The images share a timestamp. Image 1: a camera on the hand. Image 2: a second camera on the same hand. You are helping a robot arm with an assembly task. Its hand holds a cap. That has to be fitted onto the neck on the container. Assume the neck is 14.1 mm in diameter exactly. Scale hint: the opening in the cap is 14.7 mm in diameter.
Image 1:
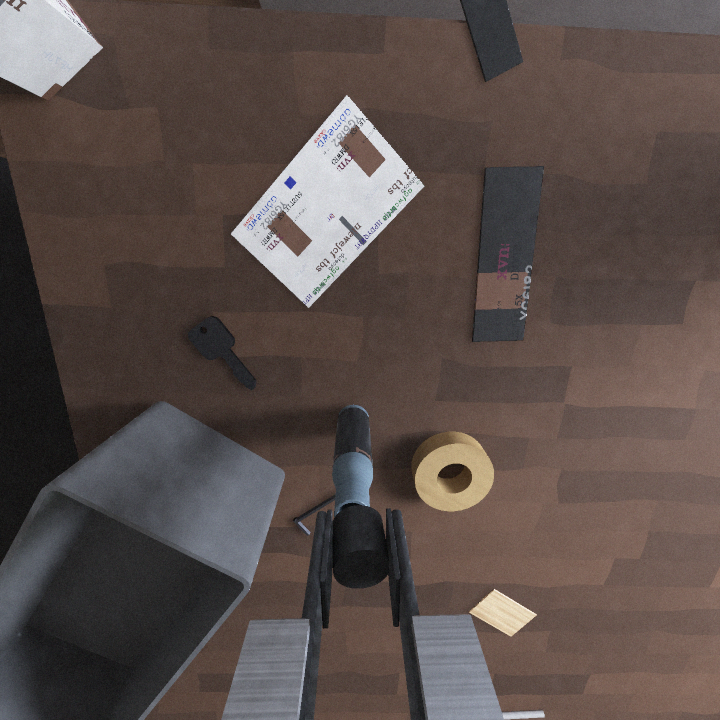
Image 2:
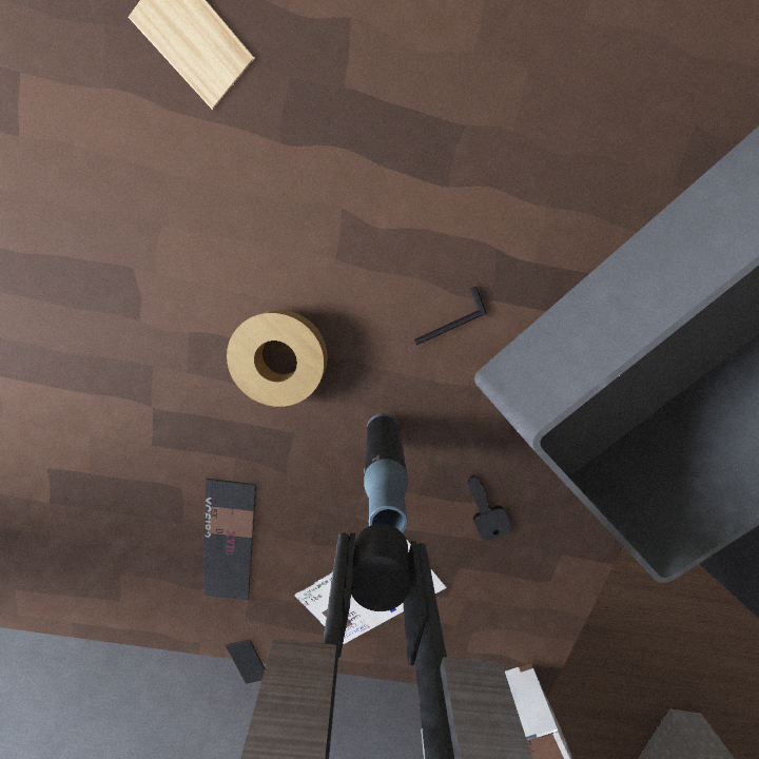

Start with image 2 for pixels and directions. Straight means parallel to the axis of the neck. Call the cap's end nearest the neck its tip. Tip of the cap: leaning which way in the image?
Right
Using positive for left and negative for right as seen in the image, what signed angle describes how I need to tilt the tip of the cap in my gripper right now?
3.0°
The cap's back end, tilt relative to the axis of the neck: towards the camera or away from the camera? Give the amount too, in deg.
towards, 7.5°
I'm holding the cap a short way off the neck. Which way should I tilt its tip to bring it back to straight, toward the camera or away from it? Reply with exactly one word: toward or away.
toward
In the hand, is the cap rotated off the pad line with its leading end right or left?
right
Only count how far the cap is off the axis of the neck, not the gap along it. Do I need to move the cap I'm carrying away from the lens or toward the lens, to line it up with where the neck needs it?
I need to move it toward the lens.
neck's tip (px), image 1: (352, 515)
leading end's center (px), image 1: (357, 523)
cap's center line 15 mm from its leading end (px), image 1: (361, 561)
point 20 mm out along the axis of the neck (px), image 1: (351, 558)
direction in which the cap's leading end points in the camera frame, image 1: [-0.10, -0.41, 0.91]
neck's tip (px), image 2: (388, 522)
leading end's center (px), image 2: (381, 547)
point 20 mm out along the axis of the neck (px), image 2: (390, 565)
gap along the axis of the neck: 8.4 mm
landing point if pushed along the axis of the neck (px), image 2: (381, 530)
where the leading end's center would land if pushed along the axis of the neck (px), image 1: (357, 507)
